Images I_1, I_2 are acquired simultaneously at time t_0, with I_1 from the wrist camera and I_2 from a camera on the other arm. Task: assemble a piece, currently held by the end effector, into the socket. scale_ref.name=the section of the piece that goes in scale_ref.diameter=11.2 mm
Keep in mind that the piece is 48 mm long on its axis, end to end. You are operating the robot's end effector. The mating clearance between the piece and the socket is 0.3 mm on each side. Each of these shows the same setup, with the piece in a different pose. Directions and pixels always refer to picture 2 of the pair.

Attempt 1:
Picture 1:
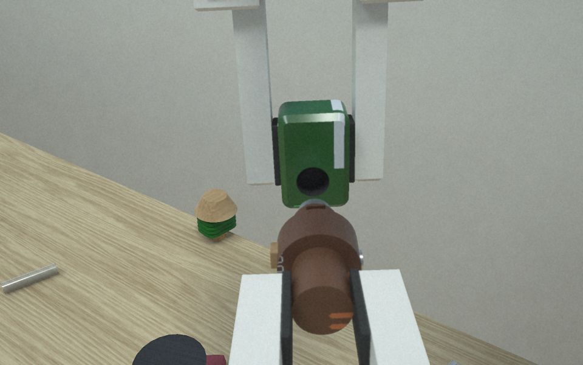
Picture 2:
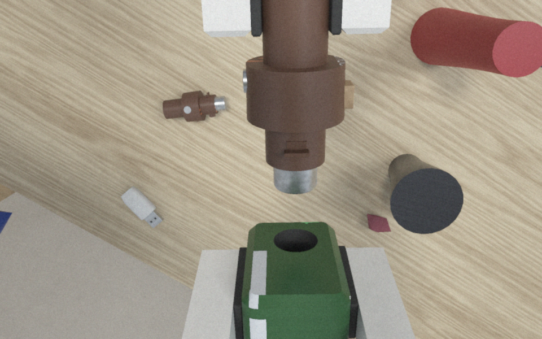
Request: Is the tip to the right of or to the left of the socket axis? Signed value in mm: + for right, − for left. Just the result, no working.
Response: 0

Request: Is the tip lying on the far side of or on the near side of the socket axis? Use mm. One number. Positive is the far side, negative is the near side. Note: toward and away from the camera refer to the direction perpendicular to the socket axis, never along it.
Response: 4

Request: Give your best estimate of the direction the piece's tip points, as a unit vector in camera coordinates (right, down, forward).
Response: [0.02, 0.91, 0.42]

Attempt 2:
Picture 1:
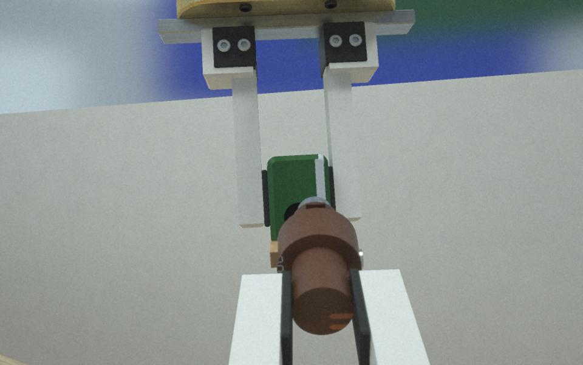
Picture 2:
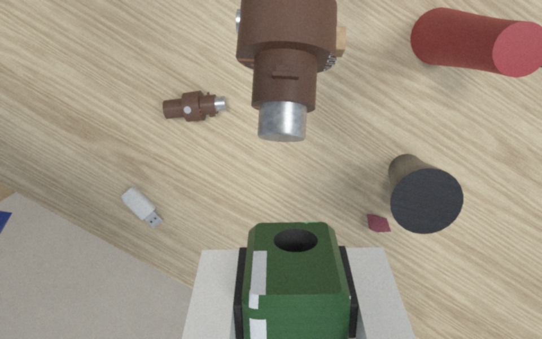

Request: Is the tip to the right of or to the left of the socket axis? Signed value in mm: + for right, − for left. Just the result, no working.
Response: -3

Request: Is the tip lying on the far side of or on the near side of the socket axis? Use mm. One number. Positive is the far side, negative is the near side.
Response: -4

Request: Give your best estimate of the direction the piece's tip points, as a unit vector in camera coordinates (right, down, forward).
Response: [-0.06, 0.99, -0.09]

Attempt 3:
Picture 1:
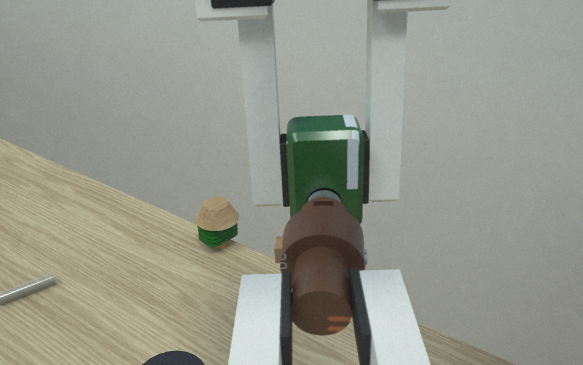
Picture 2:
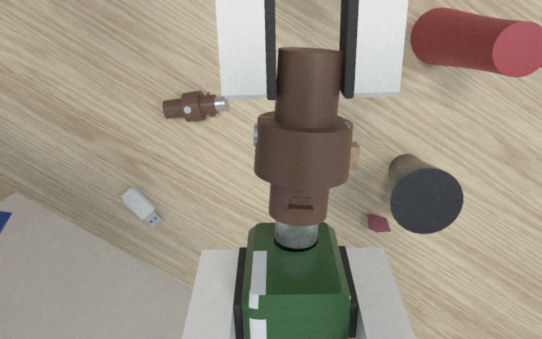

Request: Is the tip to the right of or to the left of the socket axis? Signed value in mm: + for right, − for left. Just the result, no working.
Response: 0

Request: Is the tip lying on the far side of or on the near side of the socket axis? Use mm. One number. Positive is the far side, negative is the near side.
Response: 0

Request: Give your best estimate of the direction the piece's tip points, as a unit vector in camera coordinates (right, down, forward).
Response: [-0.05, 0.94, 0.33]

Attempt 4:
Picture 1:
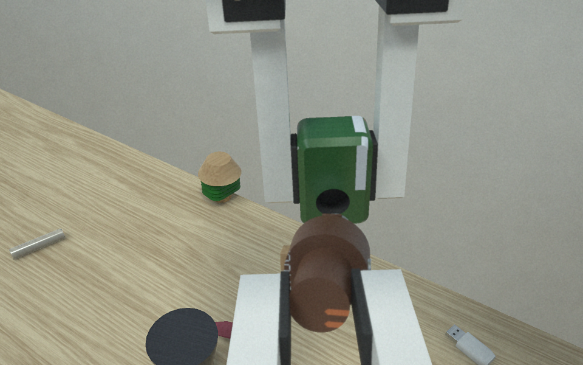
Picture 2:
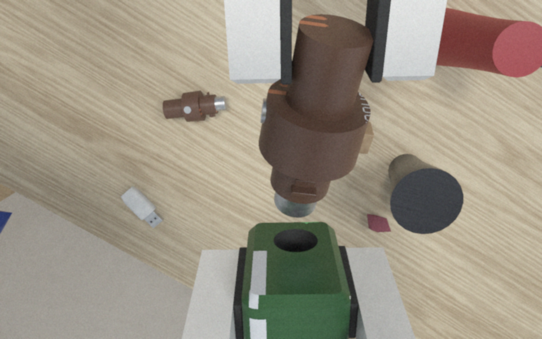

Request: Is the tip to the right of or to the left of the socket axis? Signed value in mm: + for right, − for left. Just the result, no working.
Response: 0

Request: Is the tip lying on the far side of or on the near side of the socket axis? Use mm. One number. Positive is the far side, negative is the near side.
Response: 4

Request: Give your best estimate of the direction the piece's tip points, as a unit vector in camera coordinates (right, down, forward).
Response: [-0.14, 0.75, 0.65]
